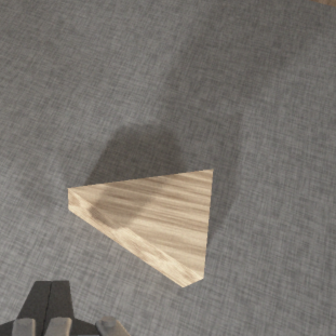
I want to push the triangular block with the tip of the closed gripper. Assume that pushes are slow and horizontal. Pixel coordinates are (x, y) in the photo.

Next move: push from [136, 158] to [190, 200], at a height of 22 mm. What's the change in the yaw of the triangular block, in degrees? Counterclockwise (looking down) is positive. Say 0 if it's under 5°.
-27
